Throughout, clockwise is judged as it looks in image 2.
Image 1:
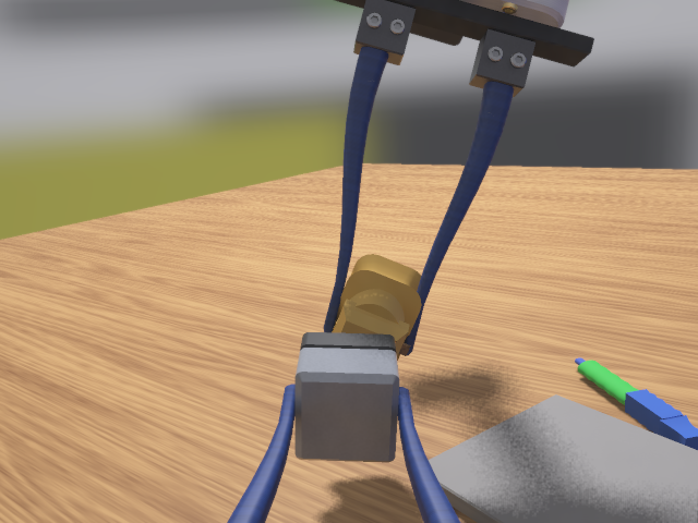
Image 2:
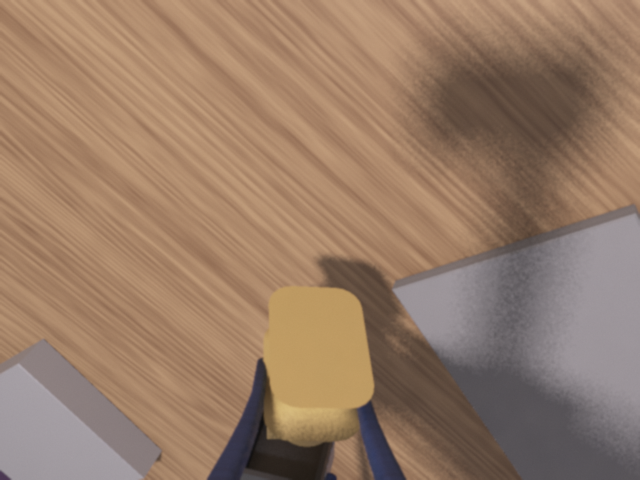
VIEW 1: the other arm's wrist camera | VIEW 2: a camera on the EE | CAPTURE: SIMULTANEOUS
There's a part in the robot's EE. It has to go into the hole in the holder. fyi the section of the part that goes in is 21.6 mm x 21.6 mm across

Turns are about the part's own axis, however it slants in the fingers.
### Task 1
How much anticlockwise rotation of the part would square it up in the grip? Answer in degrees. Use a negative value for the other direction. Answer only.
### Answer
-5.2
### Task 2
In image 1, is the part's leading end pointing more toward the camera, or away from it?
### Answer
toward
